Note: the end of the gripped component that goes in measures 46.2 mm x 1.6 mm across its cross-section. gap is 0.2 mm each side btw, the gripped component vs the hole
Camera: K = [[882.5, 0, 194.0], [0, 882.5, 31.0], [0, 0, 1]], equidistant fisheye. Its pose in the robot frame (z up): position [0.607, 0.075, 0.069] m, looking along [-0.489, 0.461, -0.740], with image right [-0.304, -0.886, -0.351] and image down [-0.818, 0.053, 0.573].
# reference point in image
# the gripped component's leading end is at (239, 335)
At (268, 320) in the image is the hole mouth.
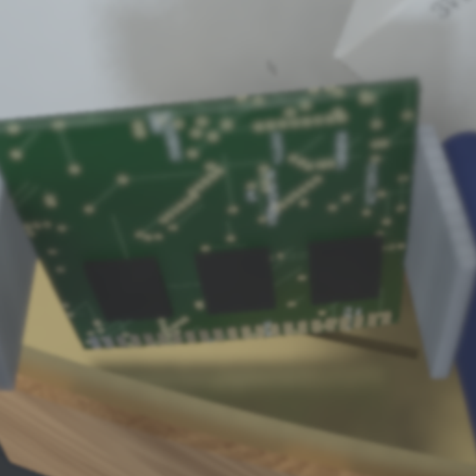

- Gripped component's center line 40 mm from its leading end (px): (206, 164)
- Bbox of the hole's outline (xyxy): [125, 279, 419, 359]
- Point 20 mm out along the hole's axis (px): (267, 237)
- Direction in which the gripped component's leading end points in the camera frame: [0.13, 0.74, 0.66]
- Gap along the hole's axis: 0.0041 m
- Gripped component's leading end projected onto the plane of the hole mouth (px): (240, 350)
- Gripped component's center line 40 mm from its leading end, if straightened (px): (228, 136)
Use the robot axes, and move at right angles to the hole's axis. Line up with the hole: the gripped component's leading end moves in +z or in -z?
-z
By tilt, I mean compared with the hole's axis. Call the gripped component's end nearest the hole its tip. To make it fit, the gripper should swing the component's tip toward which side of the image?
Left
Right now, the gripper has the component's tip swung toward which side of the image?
Right
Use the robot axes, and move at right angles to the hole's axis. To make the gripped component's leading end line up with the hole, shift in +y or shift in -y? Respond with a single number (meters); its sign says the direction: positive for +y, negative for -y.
-0.0022
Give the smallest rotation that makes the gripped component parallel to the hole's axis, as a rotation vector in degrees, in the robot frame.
[2, 6, -1]
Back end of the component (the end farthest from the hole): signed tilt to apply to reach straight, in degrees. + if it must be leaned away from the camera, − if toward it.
6°
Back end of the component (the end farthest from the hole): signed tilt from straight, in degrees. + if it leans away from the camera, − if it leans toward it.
-6°
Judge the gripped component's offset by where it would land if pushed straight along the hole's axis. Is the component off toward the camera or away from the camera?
toward the camera
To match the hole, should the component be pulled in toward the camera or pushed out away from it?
Pushed out
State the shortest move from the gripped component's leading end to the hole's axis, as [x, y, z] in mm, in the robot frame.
[-0.6, -2.2, -6.5]
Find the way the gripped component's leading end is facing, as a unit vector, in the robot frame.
[-0.97, 0.23, -0.11]
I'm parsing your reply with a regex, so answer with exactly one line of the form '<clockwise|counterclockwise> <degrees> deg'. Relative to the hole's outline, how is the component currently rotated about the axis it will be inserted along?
counterclockwise 21 deg
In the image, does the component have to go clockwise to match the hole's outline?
Yes.
